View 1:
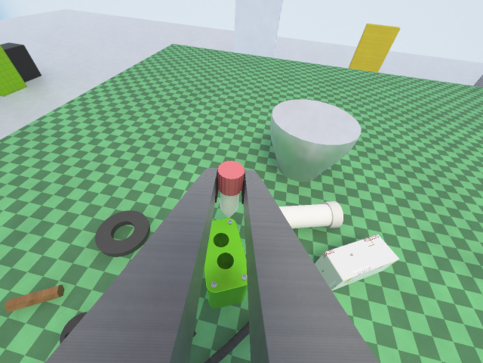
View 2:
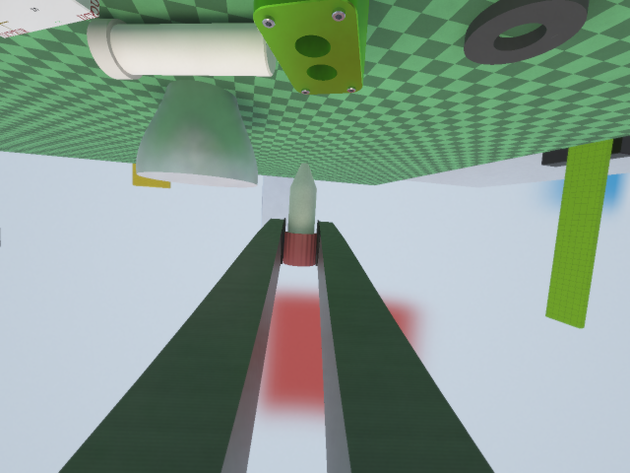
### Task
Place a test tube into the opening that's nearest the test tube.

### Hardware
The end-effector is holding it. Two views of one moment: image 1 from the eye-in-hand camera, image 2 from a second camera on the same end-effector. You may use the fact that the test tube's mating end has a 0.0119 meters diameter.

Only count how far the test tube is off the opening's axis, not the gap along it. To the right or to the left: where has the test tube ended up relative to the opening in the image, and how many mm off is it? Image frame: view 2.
To the left, 5.1 mm
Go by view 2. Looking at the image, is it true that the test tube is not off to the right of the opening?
Yes
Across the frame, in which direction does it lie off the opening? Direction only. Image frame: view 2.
left
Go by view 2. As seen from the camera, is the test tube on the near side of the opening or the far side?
near
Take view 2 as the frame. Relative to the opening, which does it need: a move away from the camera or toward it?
away
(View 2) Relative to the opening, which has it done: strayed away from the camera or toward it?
toward
